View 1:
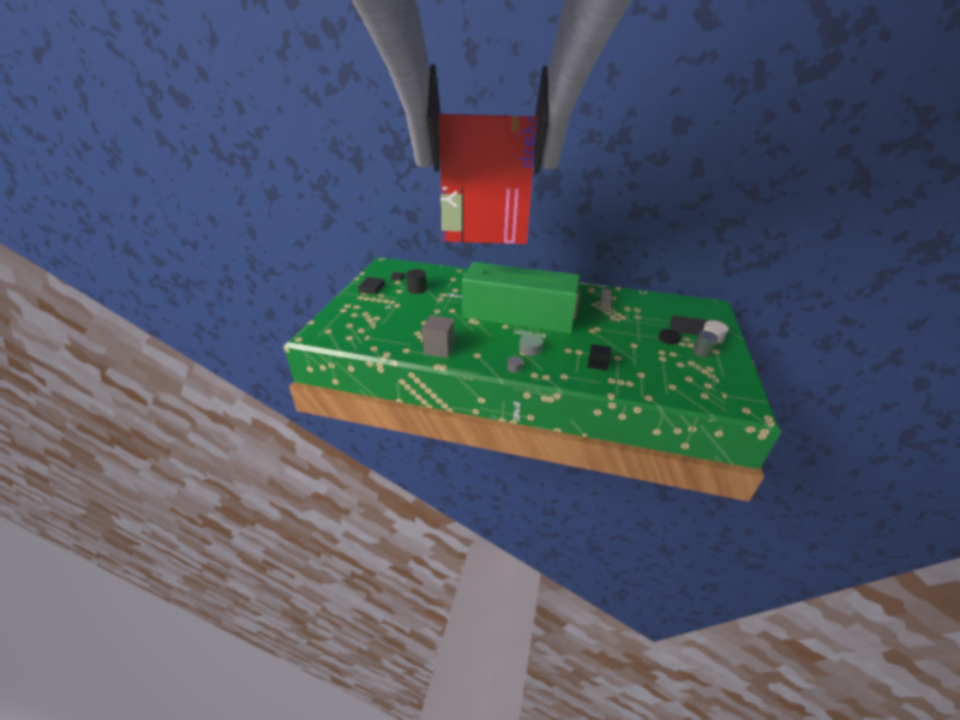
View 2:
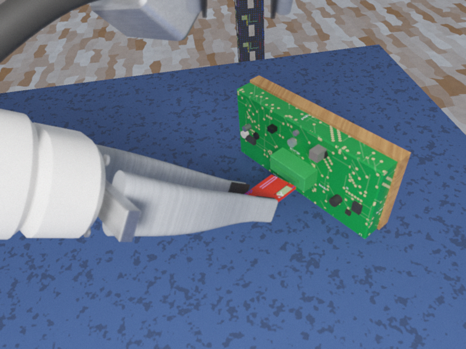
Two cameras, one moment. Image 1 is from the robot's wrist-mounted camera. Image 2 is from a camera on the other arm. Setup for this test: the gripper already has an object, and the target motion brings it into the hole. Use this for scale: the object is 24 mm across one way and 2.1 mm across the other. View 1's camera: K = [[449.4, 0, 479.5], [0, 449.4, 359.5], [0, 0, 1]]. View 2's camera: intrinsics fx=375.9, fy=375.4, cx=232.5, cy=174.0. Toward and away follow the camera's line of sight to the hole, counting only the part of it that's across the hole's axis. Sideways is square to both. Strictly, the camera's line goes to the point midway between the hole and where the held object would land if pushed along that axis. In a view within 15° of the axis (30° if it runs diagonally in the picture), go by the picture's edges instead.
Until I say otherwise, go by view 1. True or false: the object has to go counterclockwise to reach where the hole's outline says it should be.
False.
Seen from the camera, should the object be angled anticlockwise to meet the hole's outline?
No
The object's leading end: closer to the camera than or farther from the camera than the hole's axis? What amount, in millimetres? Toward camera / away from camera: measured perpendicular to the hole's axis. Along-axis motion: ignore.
closer, 7 mm
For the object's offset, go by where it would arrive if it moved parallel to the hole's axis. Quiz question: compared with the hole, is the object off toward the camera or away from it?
Toward it
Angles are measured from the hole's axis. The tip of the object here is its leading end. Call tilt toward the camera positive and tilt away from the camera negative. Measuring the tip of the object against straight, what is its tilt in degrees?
+3°
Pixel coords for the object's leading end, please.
(484, 241)
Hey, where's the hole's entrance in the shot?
(521, 276)
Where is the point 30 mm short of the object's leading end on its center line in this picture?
(487, 124)
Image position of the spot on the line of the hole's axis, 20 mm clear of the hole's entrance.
(526, 213)
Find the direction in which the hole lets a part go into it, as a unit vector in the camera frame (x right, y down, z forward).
[-0.02, 0.80, 0.60]
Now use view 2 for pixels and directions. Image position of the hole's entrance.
(286, 173)
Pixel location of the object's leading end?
(283, 181)
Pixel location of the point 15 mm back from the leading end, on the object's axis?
(268, 192)
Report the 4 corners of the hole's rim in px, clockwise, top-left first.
(274, 163), (298, 180), (298, 183), (274, 166)
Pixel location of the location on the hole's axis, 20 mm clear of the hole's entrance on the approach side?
(267, 186)
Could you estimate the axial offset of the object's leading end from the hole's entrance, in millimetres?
14 mm
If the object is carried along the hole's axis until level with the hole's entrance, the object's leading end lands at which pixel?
(297, 171)
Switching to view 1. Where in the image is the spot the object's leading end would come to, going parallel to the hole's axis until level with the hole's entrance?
(483, 285)
